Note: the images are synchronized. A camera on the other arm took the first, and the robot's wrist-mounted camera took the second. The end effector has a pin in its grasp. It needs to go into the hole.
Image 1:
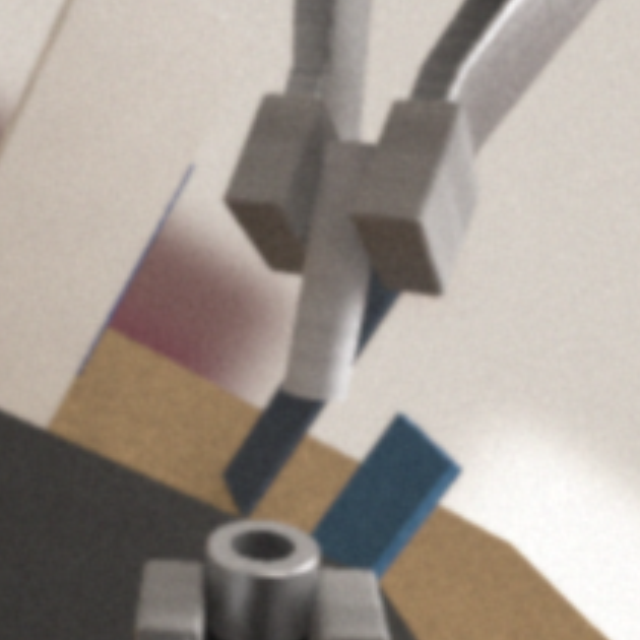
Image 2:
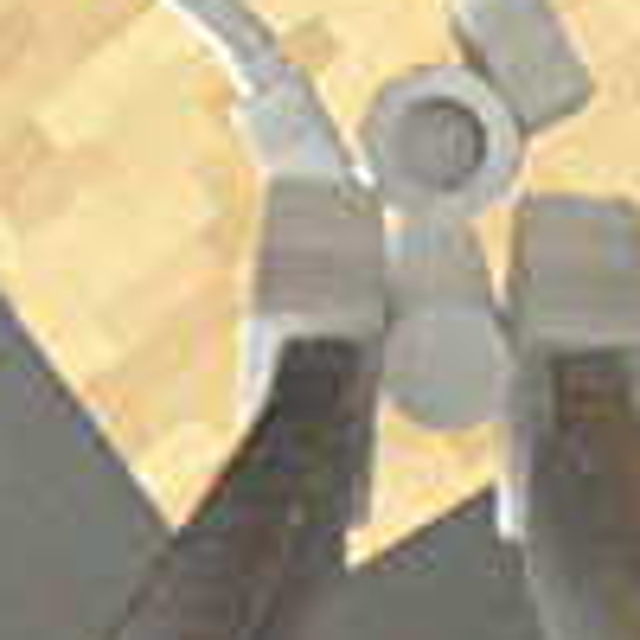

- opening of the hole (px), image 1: (262, 545)
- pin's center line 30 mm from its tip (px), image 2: (443, 340)
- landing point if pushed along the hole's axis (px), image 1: (300, 521)
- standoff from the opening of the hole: 23.6 mm

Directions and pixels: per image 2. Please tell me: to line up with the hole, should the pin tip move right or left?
right

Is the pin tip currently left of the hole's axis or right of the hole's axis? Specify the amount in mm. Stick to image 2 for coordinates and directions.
left, 1.8 mm
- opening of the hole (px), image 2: (439, 144)

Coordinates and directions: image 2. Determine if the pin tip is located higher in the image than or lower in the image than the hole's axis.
lower

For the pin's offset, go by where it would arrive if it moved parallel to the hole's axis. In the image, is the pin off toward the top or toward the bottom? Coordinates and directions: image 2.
Bottom
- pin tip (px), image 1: (313, 393)
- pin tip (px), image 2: (433, 257)
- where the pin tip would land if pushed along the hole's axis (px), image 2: (423, 247)
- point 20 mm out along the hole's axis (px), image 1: (271, 433)

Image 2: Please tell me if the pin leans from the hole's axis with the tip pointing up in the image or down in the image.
up

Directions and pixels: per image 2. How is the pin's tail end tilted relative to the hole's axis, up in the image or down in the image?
down
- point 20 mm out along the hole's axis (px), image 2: (449, 140)
